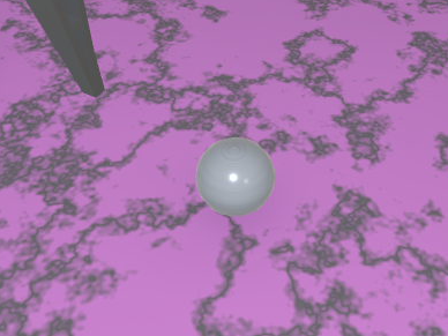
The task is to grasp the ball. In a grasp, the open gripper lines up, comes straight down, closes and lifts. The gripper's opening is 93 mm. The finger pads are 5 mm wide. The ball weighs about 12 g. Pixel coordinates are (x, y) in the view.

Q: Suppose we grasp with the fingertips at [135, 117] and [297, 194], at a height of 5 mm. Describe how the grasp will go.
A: A finger catches its edge, and pushes it aside.
